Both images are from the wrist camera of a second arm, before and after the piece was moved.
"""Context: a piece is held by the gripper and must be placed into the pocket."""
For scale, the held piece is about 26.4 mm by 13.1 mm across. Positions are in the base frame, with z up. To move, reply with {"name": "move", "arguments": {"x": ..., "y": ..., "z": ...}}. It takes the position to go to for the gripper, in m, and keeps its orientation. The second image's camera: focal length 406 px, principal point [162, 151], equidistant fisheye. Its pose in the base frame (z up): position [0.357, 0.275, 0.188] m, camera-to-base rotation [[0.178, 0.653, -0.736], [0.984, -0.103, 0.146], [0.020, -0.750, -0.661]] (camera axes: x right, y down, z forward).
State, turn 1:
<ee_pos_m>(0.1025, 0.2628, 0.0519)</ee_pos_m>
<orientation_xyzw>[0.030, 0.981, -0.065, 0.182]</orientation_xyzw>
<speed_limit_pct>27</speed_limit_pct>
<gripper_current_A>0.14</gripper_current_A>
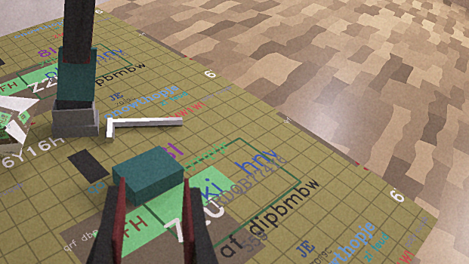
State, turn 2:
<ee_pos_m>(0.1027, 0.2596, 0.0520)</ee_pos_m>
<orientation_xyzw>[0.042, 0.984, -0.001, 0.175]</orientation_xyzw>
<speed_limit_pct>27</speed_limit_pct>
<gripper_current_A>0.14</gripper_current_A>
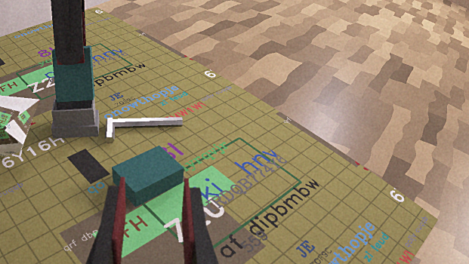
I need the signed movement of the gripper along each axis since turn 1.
(0.0002, -0.0032, 0.0001)

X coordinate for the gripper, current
0.1027

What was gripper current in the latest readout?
0.14 A
